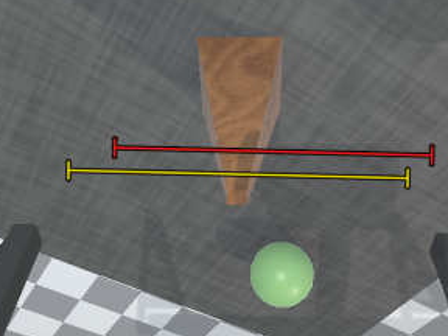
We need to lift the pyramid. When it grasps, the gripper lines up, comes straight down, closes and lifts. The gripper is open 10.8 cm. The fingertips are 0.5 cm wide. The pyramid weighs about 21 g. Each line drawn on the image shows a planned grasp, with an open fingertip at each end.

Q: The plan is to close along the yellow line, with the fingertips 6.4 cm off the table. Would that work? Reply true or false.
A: true
